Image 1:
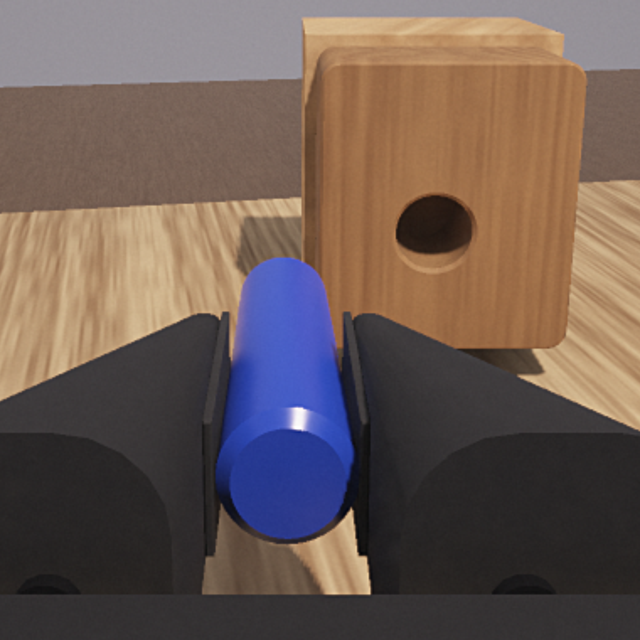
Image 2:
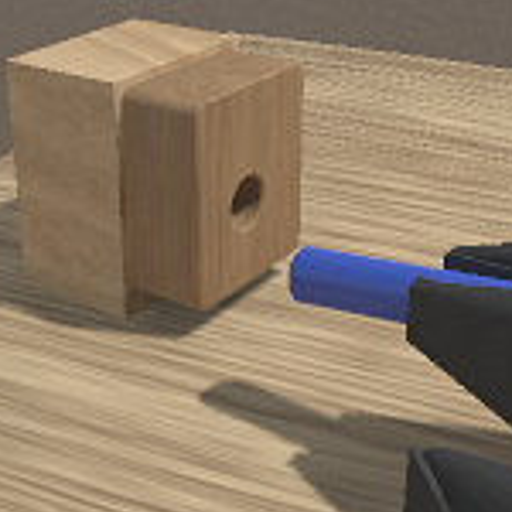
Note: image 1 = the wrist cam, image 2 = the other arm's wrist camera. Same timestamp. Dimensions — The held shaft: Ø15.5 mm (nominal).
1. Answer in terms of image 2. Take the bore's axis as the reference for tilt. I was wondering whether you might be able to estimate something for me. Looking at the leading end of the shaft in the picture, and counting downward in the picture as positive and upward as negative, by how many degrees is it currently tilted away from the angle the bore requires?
+6°
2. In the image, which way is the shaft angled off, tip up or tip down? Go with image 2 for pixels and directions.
Tip down
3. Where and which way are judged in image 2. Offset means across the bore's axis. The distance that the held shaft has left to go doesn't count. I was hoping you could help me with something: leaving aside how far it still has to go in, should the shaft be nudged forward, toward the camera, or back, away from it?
back
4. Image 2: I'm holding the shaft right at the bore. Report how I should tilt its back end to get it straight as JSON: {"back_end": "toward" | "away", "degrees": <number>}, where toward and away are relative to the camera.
{"back_end": "away", "degrees": 3}
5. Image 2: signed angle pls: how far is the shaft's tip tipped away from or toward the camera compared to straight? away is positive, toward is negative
+3°
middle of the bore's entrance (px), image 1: (434,233)
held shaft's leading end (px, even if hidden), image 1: (283,296)
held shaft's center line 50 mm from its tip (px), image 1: (286,411)
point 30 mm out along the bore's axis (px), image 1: (460,284)
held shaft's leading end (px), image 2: (299,273)
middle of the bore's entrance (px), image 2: (248,203)
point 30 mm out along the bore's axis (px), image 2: (330,226)
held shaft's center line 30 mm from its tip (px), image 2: (399,292)
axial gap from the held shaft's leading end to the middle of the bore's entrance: 40.5 mm
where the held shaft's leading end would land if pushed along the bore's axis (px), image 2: (181,236)
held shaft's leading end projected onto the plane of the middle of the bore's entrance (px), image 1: (283,225)
